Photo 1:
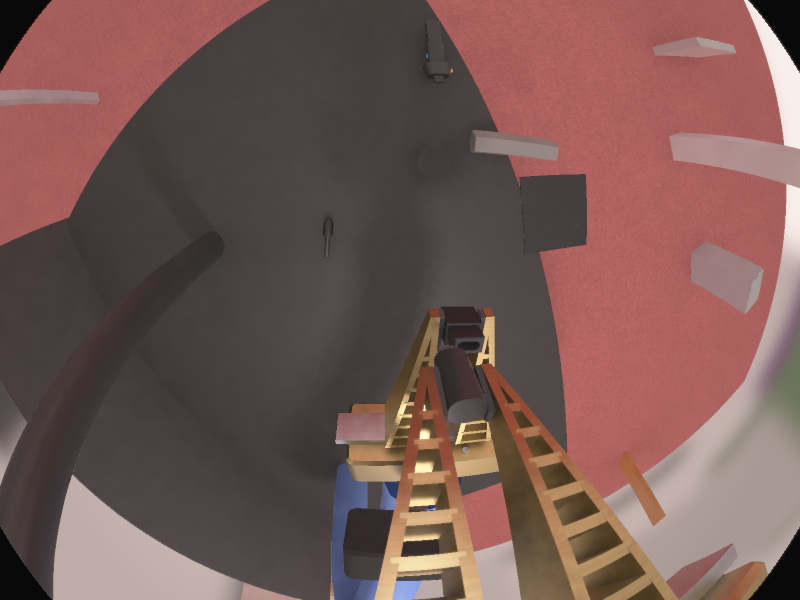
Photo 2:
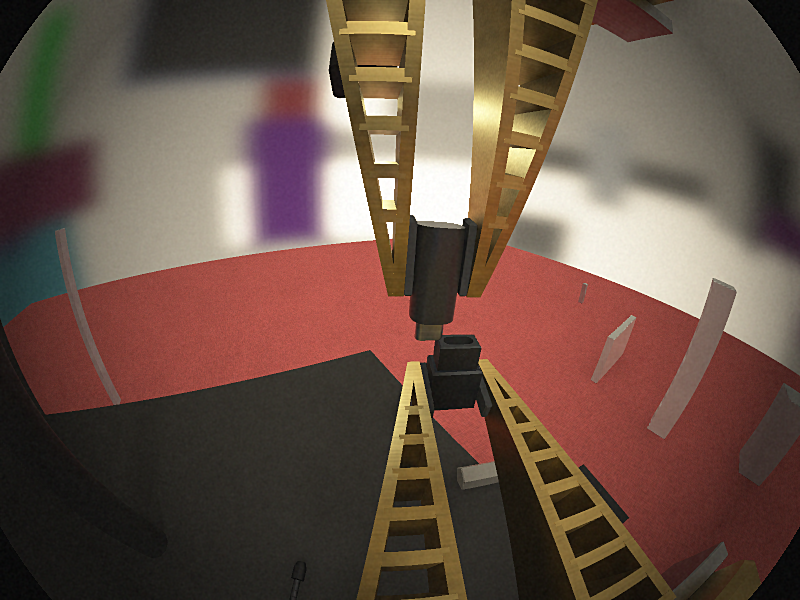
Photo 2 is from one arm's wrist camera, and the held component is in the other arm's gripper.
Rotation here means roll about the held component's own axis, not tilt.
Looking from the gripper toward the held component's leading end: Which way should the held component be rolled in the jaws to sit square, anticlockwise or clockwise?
Clockwise

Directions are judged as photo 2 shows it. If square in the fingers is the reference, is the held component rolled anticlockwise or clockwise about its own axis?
Anticlockwise
